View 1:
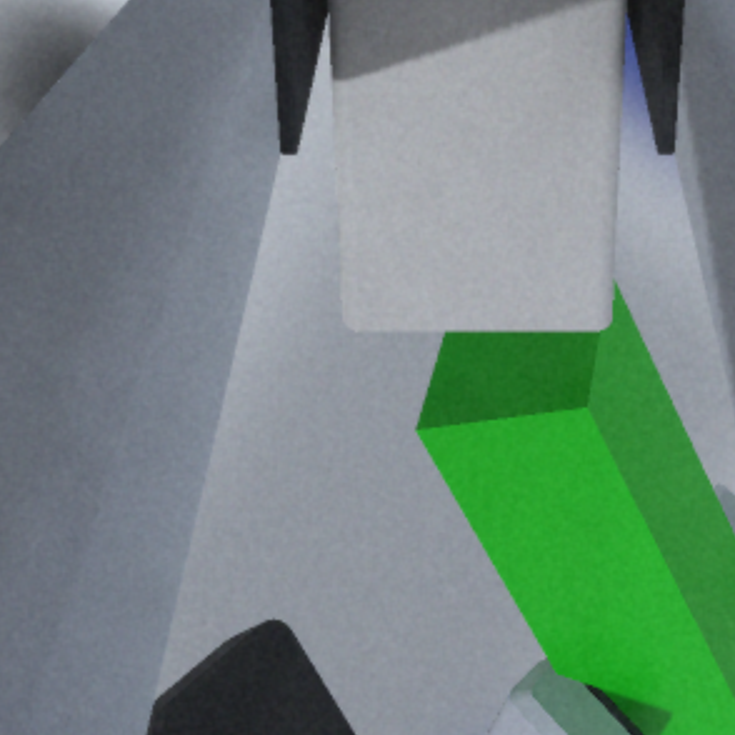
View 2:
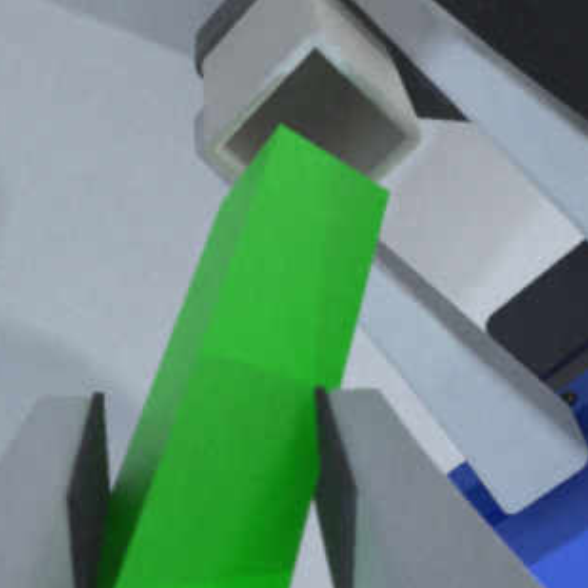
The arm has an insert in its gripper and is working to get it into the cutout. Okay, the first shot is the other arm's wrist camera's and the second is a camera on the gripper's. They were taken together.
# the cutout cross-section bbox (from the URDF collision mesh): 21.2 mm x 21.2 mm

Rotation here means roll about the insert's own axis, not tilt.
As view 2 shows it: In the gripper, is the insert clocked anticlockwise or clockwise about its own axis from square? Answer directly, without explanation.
Clockwise
